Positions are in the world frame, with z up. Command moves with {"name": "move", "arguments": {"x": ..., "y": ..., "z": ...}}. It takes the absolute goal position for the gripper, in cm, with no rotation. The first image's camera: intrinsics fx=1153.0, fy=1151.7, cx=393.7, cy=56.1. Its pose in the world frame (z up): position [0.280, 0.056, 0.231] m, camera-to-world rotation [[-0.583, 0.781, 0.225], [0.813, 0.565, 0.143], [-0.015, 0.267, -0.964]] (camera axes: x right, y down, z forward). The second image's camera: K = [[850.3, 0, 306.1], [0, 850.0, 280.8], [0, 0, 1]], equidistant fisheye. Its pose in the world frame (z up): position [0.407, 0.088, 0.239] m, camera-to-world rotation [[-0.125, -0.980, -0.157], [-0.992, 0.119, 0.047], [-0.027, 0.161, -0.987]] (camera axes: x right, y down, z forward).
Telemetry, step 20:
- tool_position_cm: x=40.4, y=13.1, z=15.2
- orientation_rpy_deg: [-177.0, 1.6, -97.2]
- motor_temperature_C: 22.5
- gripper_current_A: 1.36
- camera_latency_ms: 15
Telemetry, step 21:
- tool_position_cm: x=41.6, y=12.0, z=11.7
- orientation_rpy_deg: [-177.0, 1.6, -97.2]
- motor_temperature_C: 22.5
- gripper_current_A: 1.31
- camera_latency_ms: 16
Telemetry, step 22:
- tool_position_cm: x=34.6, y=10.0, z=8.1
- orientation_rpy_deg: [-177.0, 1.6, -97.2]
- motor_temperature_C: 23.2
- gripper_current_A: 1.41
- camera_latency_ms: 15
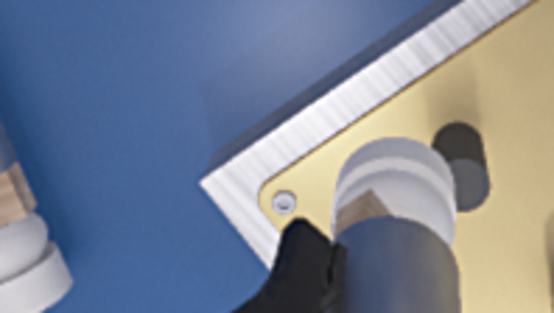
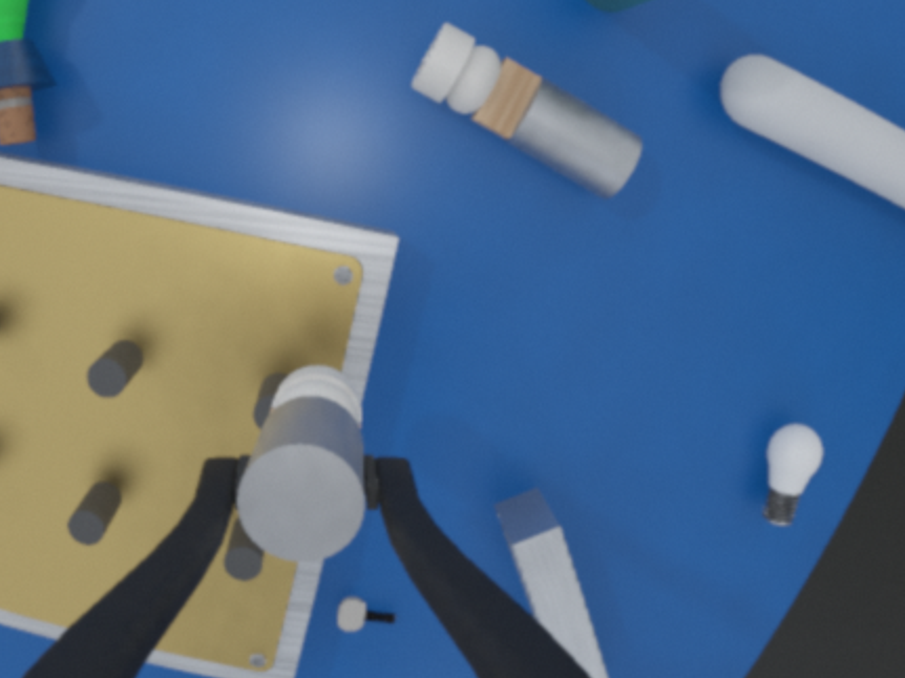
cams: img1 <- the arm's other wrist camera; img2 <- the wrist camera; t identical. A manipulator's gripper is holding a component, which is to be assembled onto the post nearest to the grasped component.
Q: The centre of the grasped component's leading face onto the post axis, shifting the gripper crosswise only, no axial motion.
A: {"name": "move", "arguments": {"x": 34.2, "y": 11.2, "z": 8.1}}
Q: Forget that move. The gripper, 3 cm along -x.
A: {"name": "move", "arguments": {"x": 31.6, "y": 10.0, "z": 8.1}}
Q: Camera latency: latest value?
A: 15 ms
